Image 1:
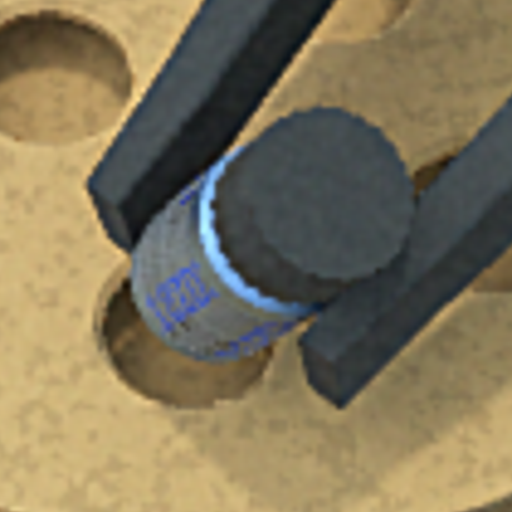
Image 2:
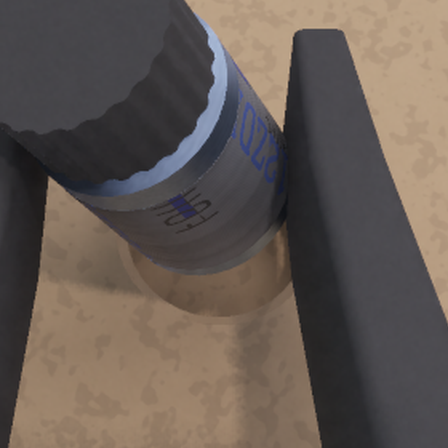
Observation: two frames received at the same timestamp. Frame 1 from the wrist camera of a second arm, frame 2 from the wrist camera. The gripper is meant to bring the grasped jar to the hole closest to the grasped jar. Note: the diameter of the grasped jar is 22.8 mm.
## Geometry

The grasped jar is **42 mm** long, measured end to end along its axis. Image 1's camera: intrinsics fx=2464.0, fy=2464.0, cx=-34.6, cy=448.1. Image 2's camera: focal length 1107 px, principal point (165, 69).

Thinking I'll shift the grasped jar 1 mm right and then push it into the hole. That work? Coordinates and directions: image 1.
Not yet. That move goes the wrong way. Tilt the grasped jar's tail end 18° left and 12° to the far side, pivoting on its lower end. Shift the grasped jar 1 mm left. Then slide it straight in.
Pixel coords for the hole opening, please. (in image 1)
(190, 324)
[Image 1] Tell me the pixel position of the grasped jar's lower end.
(205, 284)
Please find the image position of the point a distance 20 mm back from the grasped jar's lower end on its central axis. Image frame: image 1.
(261, 242)
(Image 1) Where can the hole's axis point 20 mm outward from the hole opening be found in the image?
(203, 247)
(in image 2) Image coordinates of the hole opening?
(216, 224)
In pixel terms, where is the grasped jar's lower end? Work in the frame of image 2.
(211, 191)
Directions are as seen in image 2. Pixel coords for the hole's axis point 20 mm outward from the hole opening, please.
(223, 165)
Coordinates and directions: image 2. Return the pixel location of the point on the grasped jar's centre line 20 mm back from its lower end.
(151, 124)
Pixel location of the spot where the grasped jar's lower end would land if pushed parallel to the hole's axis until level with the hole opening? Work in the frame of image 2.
(208, 225)
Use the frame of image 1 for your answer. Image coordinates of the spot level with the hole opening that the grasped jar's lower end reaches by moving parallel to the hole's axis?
(197, 328)
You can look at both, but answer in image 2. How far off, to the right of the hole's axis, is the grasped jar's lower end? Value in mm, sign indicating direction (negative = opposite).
-1
